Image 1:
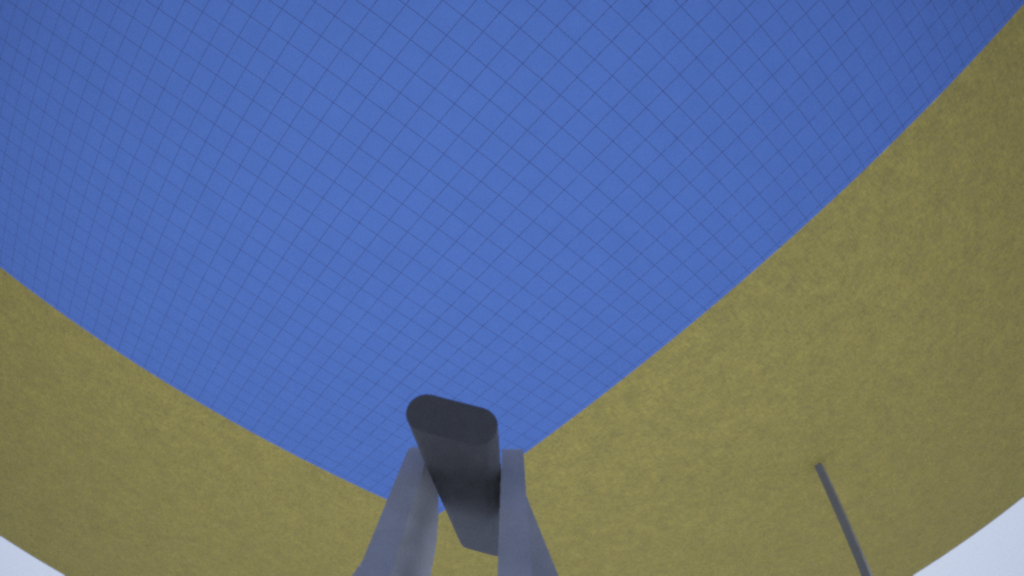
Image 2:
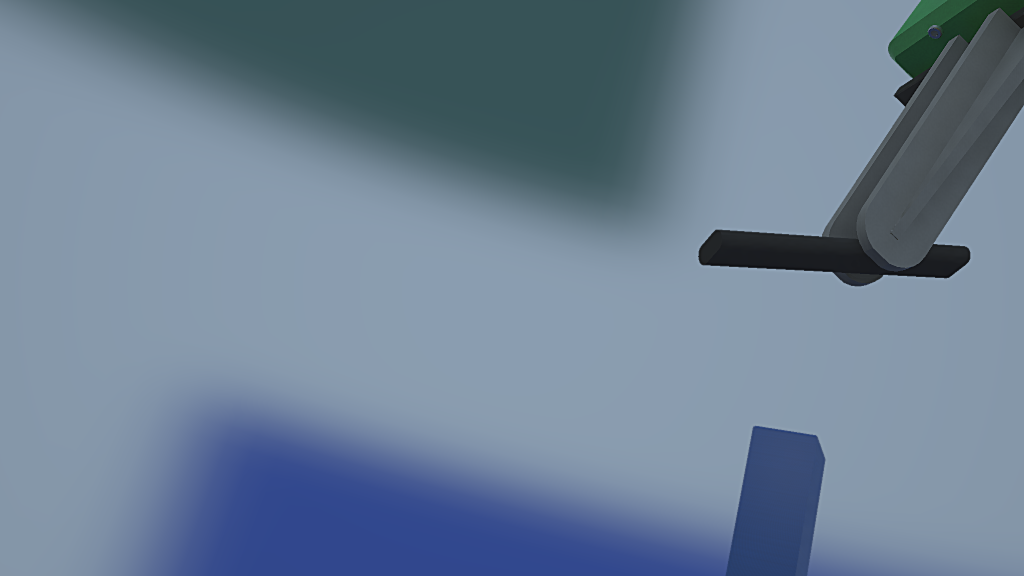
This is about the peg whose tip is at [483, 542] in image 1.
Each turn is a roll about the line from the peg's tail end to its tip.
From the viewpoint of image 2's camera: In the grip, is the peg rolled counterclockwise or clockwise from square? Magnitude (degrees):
Counterclockwise, 15 deg
